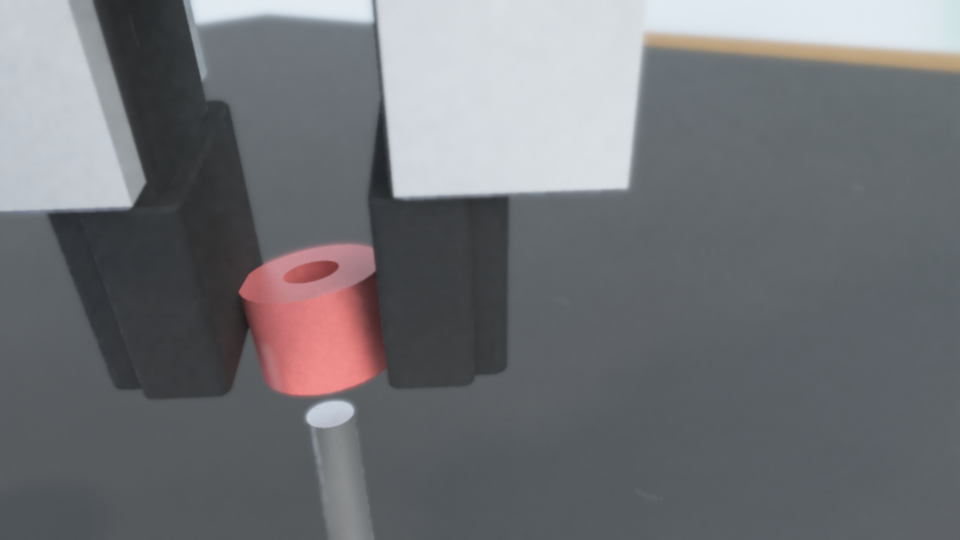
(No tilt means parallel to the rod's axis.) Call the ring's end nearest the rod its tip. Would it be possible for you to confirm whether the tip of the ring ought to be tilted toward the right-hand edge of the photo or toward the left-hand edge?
It ought to be tilted toward the left-hand edge.
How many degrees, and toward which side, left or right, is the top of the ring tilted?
5 degrees, left
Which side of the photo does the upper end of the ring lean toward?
The left.
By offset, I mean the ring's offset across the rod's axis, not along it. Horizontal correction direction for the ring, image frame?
left
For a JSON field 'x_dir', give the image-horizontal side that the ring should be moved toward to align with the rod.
left
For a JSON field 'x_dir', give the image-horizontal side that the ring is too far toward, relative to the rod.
right
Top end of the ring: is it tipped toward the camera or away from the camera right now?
away
